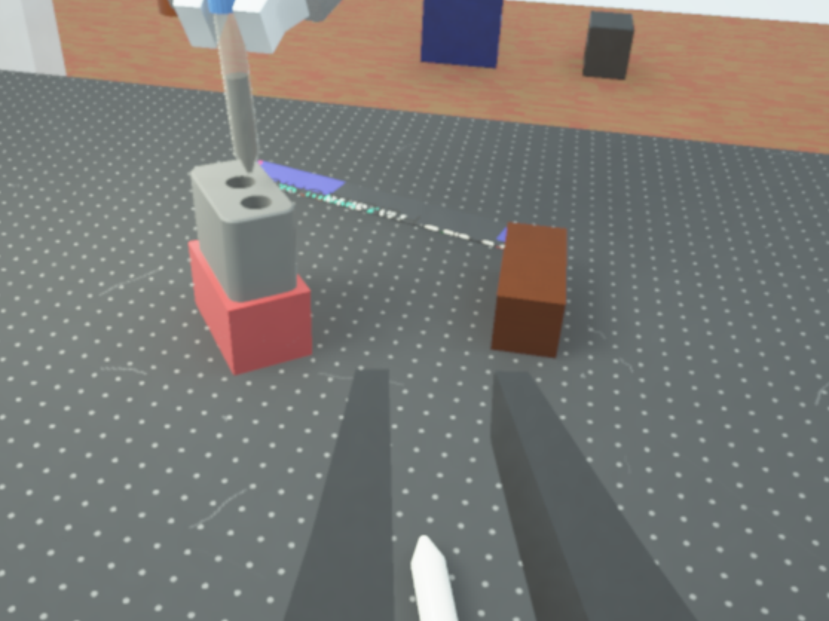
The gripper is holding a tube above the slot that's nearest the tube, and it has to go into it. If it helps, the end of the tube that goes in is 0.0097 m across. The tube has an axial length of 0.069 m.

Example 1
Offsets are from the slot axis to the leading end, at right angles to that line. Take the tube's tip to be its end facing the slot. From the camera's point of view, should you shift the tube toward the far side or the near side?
The far side
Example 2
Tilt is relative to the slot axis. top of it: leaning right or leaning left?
left
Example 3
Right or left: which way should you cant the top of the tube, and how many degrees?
Right, 4 degrees
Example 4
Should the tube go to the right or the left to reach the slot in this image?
The left
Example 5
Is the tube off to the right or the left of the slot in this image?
The right
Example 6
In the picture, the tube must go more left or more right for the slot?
More left
